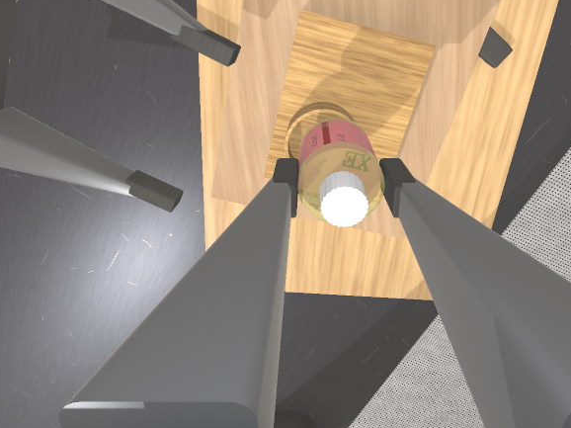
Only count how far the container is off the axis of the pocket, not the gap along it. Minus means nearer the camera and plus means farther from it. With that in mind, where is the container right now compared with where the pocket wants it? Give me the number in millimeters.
+1 mm

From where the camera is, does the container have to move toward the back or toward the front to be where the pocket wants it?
front

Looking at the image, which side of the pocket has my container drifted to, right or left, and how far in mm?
Right, 6 mm

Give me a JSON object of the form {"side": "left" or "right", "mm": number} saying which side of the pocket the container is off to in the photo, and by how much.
{"side": "right", "mm": 6}

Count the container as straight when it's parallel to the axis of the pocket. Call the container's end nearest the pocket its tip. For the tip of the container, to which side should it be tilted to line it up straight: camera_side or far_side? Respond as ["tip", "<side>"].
["tip", "far_side"]

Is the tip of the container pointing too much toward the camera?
Yes
